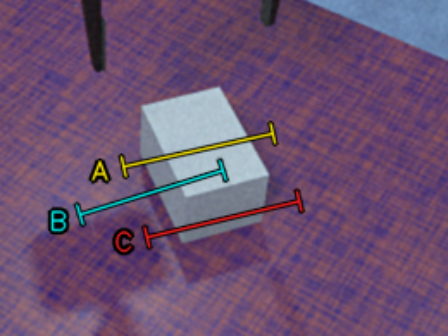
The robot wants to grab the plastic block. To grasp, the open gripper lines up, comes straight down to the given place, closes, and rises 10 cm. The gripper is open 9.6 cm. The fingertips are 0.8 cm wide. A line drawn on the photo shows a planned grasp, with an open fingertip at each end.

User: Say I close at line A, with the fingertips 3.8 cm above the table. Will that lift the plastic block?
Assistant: Yes.
